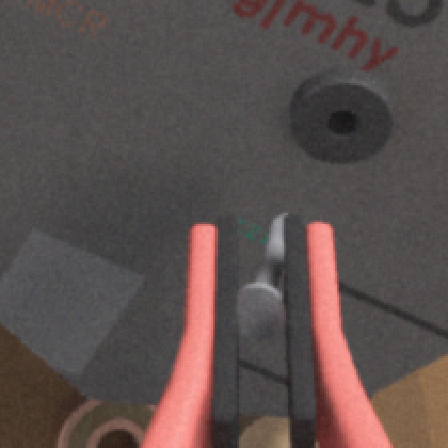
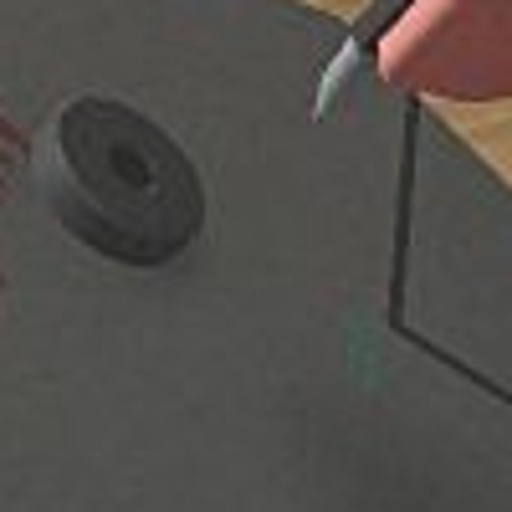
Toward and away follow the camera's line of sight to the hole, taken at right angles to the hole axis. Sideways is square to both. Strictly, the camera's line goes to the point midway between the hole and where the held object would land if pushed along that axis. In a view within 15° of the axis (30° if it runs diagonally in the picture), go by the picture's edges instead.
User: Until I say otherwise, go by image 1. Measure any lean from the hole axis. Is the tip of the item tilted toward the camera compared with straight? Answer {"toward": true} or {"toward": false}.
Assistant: {"toward": false}
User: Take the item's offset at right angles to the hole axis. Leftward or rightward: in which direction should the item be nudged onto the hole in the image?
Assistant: Rightward
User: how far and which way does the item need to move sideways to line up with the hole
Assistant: 8.8 mm right
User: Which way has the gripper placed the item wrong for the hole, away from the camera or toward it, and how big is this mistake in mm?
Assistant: Away from the camera, 1.4 mm.
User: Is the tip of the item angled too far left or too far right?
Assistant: Too far right
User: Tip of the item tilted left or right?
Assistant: Right
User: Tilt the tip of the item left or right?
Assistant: Left
